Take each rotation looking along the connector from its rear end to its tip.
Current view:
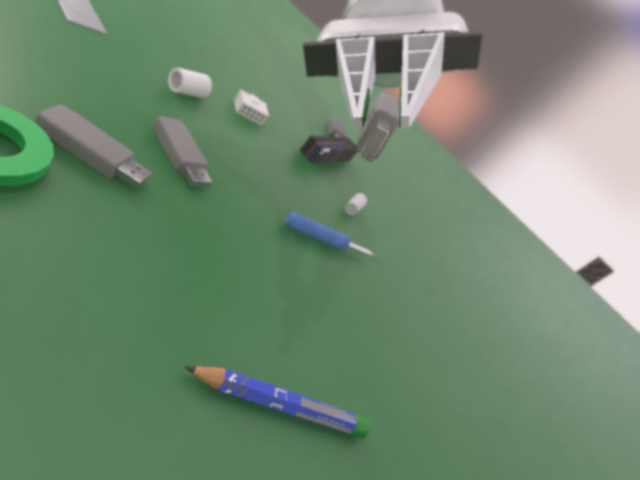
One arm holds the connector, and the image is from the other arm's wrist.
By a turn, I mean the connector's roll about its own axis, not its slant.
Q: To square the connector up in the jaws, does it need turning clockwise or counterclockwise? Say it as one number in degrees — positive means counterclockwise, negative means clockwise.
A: -30

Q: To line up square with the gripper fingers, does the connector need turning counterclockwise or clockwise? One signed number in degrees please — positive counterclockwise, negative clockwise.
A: -30
